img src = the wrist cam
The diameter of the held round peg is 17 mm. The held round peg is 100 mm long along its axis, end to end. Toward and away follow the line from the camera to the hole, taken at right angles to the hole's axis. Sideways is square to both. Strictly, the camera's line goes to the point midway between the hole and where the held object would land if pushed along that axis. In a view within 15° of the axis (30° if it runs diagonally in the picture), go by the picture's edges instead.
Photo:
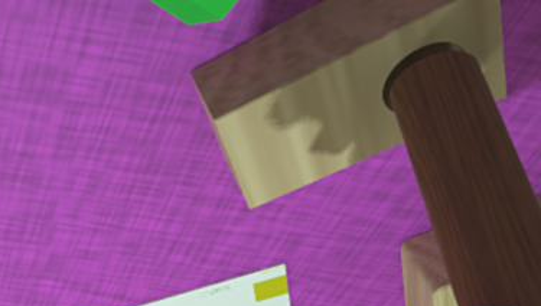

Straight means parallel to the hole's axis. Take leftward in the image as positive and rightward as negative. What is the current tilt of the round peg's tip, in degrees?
-13.7°
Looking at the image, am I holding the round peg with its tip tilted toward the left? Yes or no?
No
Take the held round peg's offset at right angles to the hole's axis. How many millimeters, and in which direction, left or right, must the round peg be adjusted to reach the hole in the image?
0.8 mm, left
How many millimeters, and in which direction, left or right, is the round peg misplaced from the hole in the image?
0.8 mm, right
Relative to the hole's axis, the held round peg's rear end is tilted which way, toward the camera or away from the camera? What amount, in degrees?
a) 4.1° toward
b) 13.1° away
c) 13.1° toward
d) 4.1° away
d
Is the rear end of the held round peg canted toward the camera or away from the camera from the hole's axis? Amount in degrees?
away, 4.1°
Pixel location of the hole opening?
[424, 79]
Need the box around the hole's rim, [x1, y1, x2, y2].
[382, 41, 467, 114]
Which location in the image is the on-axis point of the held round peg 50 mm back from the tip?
[499, 259]
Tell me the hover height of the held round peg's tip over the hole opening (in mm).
3.4 mm
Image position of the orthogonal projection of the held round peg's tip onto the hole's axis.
[431, 86]
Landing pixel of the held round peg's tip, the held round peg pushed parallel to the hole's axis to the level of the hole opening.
[426, 75]
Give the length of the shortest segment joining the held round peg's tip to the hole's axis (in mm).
0.9 mm
